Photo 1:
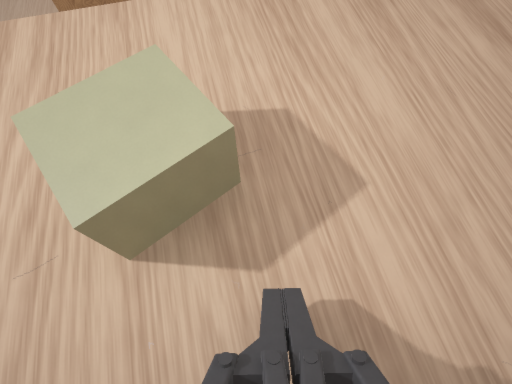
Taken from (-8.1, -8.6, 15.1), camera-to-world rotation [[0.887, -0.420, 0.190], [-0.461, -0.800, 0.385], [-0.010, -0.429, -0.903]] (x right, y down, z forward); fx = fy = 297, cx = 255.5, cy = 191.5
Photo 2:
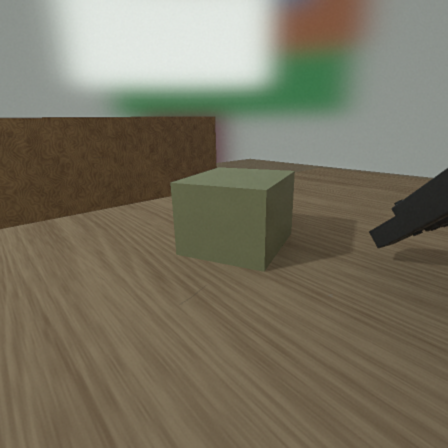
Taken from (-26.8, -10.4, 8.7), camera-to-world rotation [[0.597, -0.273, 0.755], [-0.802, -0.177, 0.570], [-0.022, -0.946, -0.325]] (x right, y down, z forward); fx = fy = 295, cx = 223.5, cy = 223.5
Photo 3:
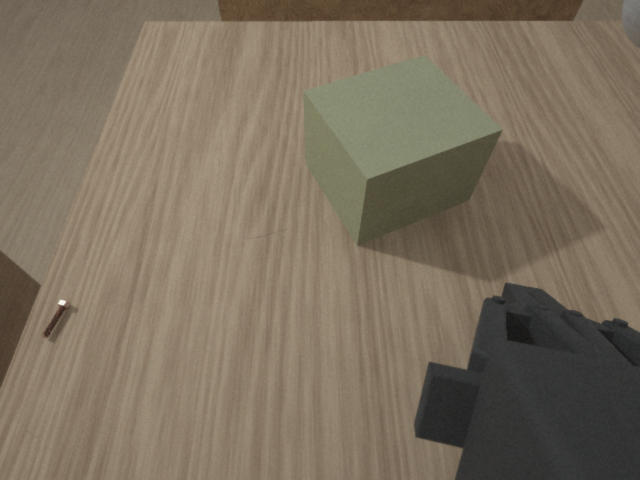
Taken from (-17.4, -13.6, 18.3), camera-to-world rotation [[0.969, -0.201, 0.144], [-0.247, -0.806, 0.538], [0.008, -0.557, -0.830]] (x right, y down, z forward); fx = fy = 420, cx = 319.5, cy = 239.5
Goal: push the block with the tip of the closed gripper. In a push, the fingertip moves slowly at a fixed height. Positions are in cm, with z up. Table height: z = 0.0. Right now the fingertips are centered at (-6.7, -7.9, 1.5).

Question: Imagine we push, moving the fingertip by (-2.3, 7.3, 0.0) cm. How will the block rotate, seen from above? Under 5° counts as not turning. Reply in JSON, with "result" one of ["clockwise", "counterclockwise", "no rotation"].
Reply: {"result": "no rotation"}

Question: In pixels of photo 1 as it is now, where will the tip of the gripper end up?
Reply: (172, 188)

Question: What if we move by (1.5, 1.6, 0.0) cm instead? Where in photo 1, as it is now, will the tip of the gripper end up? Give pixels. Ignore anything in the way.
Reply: (292, 250)
